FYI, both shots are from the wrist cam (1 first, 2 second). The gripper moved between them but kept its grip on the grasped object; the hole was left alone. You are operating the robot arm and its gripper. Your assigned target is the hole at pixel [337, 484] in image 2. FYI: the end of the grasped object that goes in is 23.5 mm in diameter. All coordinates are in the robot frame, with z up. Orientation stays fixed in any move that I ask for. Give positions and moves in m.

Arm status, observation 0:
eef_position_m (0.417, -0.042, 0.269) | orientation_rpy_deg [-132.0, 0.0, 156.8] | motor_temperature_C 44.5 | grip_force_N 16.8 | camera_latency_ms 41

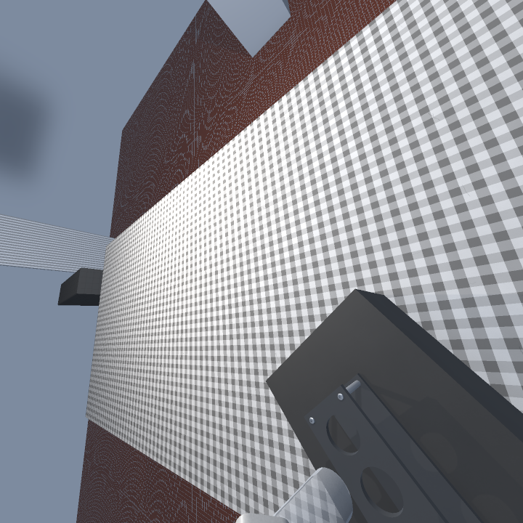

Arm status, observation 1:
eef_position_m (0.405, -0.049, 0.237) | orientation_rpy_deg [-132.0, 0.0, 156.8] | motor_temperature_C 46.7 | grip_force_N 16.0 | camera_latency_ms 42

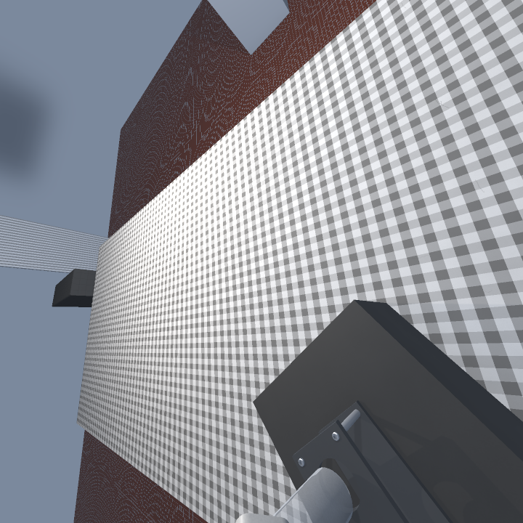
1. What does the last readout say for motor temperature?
46.7 C

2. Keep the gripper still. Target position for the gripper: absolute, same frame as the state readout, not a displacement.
(0.405, -0.049, 0.237)

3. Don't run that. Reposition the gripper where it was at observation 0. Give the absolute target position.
(0.417, -0.042, 0.269)
